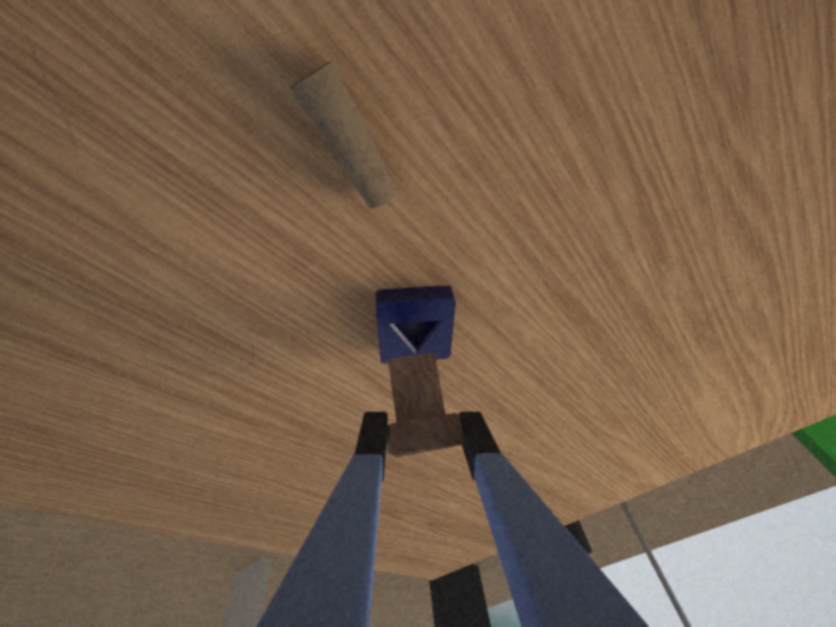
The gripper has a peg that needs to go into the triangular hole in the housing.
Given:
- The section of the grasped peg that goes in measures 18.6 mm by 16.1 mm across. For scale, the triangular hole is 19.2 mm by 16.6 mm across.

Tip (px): (409, 358)
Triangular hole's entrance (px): (416, 333)
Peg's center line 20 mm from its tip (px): (417, 409)
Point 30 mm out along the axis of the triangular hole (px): (425, 389)
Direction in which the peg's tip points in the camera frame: [-0.16, -0.94, 0.30]

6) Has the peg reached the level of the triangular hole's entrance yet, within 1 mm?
No
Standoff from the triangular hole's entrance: 14.4 mm
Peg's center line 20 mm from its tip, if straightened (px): (415, 399)
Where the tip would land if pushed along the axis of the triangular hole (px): (406, 334)

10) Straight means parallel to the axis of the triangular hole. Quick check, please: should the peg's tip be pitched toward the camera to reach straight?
No

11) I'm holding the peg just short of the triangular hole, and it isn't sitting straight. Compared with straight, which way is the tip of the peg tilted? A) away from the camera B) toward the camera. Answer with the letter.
B

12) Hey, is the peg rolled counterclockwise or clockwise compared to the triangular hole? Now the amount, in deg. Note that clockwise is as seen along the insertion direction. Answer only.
3° clockwise

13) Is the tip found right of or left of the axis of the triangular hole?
Left
